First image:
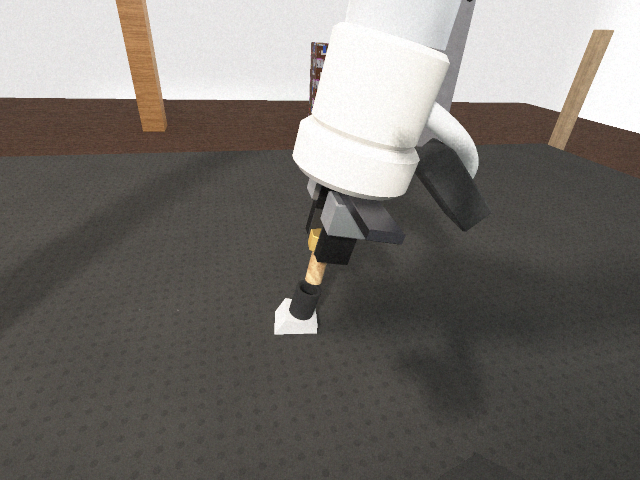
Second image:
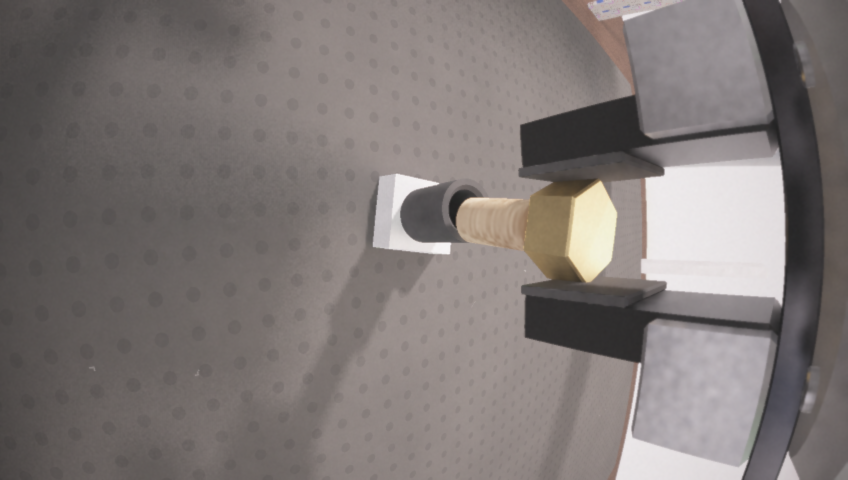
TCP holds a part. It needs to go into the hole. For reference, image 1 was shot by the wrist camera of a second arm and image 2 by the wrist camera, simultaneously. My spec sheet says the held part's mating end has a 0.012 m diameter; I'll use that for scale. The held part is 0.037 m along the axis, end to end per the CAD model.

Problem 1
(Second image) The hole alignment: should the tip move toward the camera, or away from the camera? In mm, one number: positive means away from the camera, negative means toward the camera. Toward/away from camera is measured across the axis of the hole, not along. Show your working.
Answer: The second image: tip at (473,220), hole at (468,210)
The first image: tip at (313,280), hole at (309,287)
Let g be the gap along the axis, d the offset away from the second image's camera, and s the offset downward in the second image
s ≈ 2.8 mm
In the second image it looks 1.1 mm out along the axis: 0.65 g + 0.76 d - 0.02 s = 1.1
In the first image it looks 6.2 mm out along the axis: 0.8 g - 0.28 d + 0.53 s = 6.2
Solving: g = 4.9 mm, d = -2.7 mm
Answer: 2.7

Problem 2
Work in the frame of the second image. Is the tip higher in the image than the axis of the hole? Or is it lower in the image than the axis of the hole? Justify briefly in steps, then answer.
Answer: Tip at (473,220), hole at (468,210)
Gap along the axis ≈ 4.9 mm
Pushed straight in, it lands at (462,221)
Its miss has a component of 10.1 px down in the image
Scale that way ≈ 3.56 px/mm
Offset = 10.1 / 3.56 = 2.8 mm
Answer: lower

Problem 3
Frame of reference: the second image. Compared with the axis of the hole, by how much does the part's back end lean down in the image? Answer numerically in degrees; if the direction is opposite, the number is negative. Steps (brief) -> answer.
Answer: Tip at (473,220)
30 mm back along its center line: (567,229)
If it were straight, that would be at (565,213)
The difference has a component of 16.1 px down in the image
At about 4.76 px/mm, that's 16.1 / 4.76 = 3.4 mm
Its back end leans asin(3.4 / 30) = 7° that way, so its tip points up in the image
Answer: 7
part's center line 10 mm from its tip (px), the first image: (316,268)
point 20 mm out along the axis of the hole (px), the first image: (316,265)
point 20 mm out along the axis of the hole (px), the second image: (520,204)
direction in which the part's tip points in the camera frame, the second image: [-0.57, -0.10, 0.82]
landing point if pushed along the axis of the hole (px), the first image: (311,285)

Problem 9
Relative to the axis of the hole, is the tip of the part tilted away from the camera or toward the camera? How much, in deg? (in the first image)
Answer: 5° toward

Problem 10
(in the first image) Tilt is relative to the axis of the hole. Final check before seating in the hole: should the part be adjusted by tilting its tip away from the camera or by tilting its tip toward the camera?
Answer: It should be adjusted by tilting its tip 5° away from the camera.
